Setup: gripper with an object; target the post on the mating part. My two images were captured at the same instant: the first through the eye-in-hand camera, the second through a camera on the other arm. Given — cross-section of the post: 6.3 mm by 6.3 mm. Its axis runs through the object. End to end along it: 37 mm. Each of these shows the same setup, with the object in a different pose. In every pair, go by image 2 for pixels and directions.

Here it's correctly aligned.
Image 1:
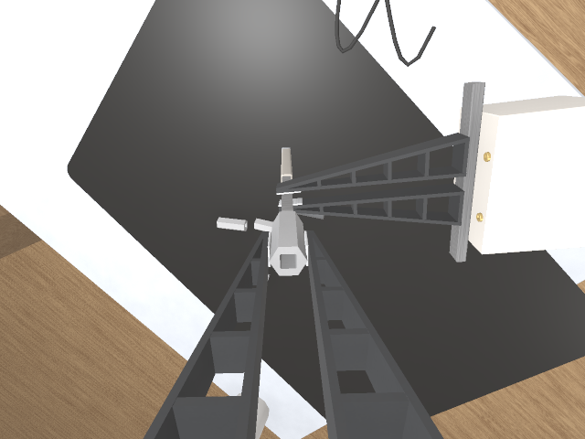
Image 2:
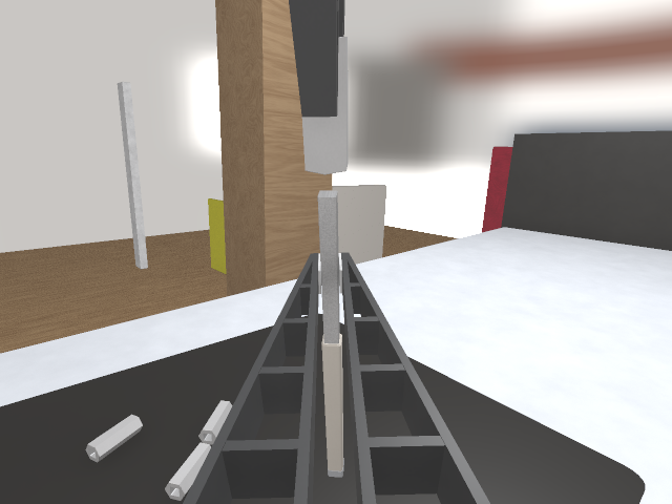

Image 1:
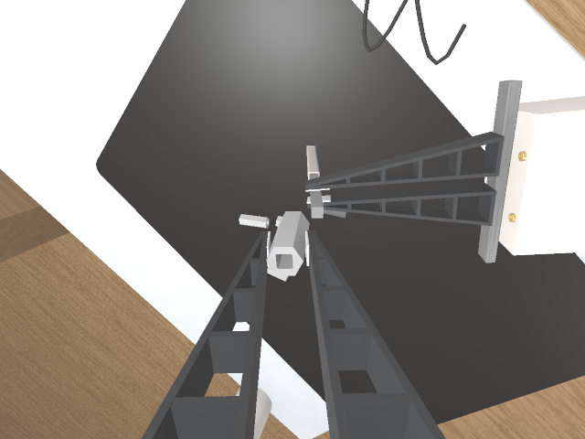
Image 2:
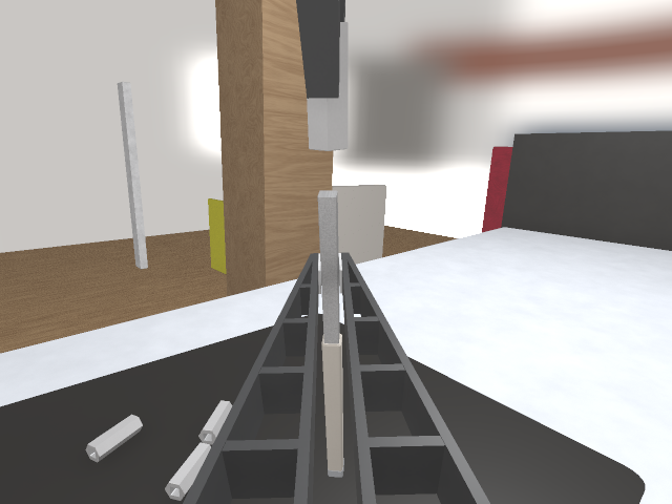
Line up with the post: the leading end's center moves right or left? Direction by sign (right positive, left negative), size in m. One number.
-0.0008
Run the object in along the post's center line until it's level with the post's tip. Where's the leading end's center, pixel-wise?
(329, 182)
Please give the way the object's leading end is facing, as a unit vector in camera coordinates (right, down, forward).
[0.02, 0.90, 0.43]

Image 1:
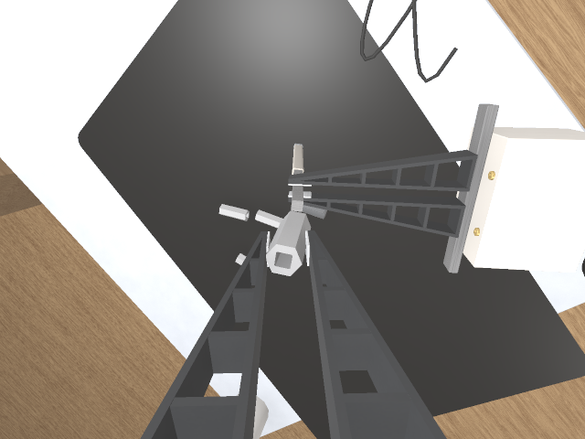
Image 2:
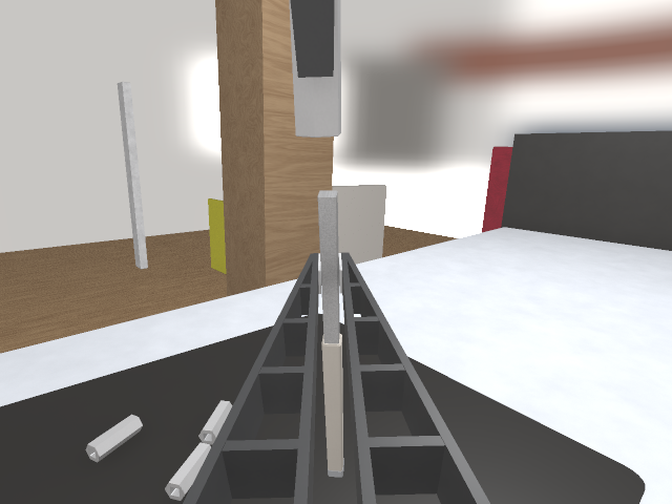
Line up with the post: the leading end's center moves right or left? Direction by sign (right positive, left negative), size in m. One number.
0.0022
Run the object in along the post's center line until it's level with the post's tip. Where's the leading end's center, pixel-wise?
(321, 193)
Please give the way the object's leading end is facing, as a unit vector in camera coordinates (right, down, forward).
[0.01, 0.92, 0.39]

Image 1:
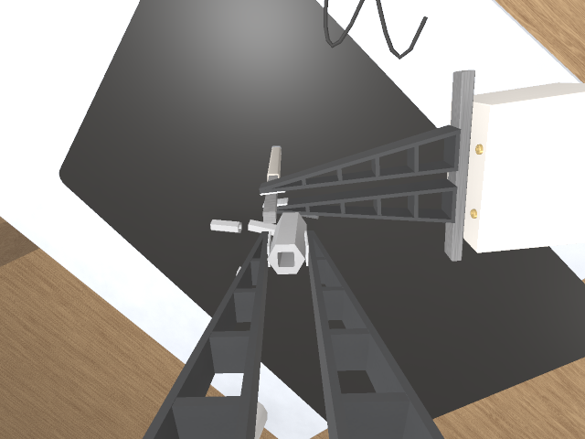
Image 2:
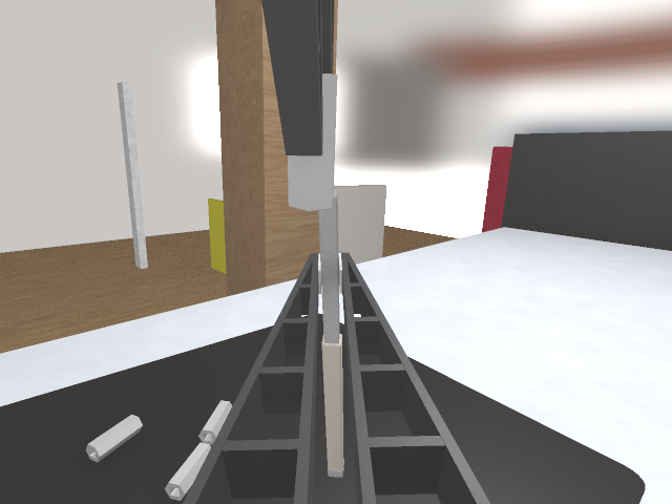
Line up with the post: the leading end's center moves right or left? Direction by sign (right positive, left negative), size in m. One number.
0.0055
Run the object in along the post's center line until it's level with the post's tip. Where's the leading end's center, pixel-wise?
(311, 206)
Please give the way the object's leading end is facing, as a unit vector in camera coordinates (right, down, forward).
[-0.03, 0.90, 0.44]

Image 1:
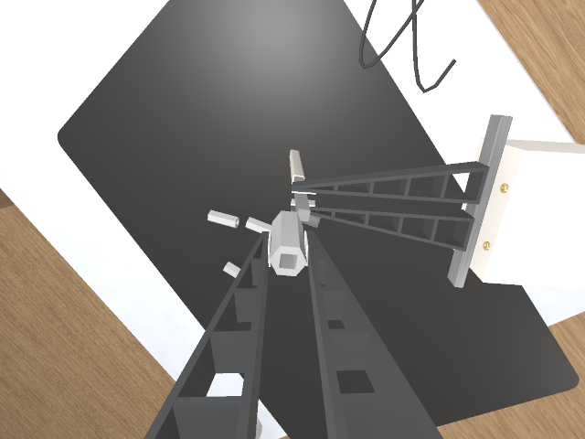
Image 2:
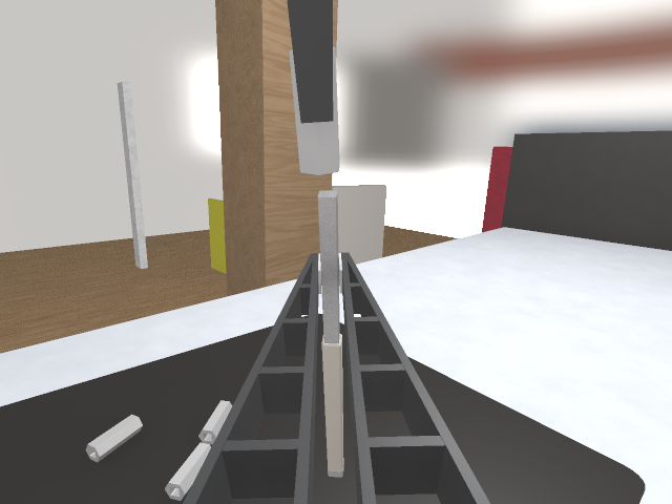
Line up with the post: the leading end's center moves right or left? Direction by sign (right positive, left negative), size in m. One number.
0.0023
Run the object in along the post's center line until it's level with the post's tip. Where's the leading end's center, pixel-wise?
(321, 185)
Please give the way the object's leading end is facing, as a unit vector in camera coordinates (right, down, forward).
[0.05, 0.86, 0.50]

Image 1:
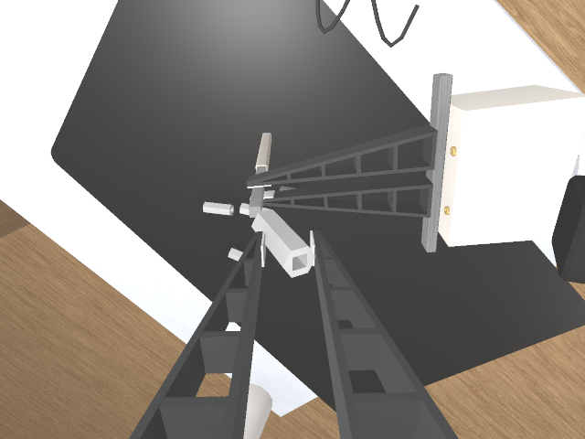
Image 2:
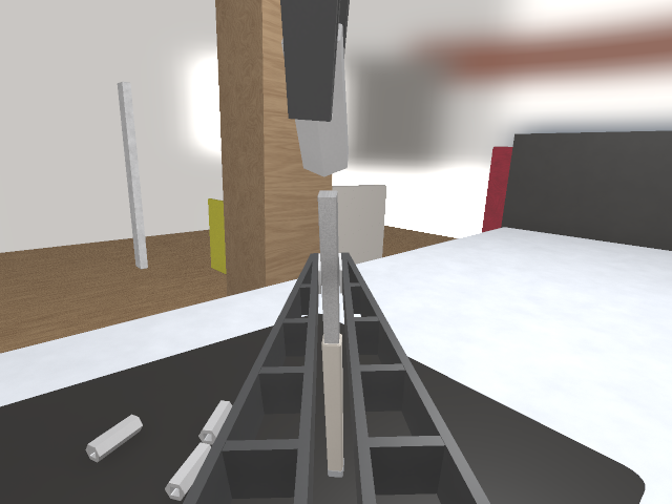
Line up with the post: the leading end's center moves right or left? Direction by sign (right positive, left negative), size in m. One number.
0.0001
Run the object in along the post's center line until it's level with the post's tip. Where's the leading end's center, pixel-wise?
(327, 200)
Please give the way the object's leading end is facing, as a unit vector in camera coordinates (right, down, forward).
[0.07, 0.58, 0.81]
